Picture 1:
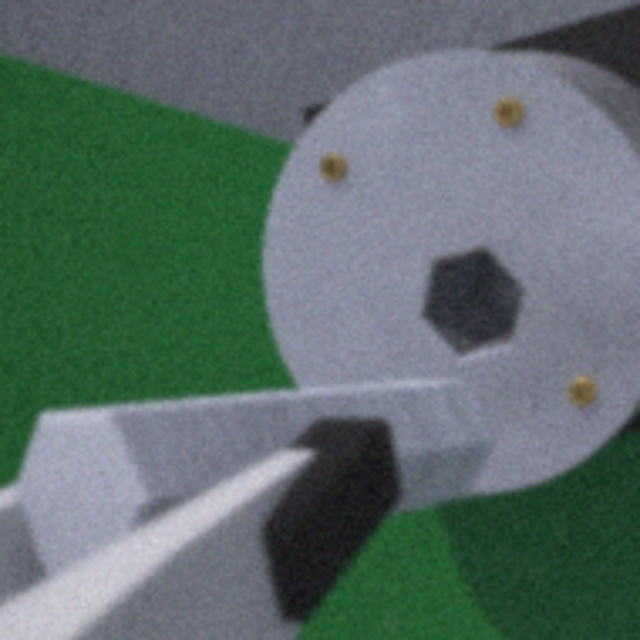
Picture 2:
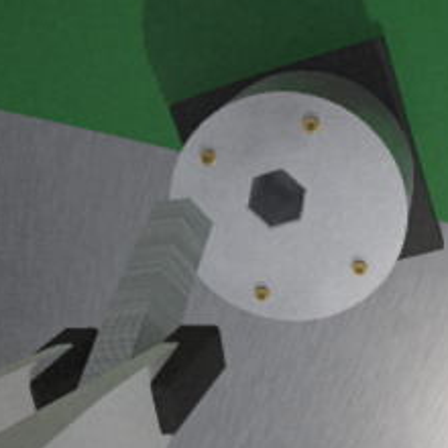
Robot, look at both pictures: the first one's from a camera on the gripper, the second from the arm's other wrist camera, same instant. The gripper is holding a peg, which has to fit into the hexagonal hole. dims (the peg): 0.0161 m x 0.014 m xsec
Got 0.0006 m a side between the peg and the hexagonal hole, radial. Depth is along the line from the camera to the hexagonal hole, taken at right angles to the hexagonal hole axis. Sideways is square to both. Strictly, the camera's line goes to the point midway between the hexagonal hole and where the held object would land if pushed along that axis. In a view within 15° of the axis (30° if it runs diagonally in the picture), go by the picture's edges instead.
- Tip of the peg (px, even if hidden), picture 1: (441, 437)
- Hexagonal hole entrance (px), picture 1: (470, 304)
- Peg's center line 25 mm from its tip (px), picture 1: (335, 455)
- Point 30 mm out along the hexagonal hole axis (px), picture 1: (387, 342)
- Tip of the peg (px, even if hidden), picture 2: (179, 225)
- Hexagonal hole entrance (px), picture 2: (275, 199)
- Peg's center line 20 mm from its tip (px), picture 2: (159, 278)
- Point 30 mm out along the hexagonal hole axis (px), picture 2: (248, 241)
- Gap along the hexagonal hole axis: 41.7 mm
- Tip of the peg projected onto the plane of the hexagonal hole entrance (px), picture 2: (229, 168)
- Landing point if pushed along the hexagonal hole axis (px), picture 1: (547, 367)
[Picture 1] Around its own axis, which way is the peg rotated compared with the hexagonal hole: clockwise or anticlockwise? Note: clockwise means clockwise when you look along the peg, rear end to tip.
Clockwise
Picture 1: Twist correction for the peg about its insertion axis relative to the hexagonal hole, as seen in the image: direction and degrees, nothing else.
counterclockwise 13°
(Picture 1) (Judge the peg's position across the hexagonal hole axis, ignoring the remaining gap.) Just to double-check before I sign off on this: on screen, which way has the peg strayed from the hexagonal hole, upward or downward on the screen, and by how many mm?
Downward, 14.1 mm
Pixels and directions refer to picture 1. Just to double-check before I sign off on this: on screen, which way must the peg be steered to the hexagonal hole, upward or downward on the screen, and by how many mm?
Upward, 14.1 mm
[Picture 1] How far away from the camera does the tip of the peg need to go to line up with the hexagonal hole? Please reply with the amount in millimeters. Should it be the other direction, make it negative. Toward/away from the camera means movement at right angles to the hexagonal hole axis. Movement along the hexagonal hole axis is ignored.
+6.4
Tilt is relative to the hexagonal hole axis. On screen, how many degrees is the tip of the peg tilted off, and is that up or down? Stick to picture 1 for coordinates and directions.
11°, down
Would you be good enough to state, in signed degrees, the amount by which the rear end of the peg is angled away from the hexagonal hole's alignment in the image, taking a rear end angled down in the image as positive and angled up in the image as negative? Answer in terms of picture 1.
-11°
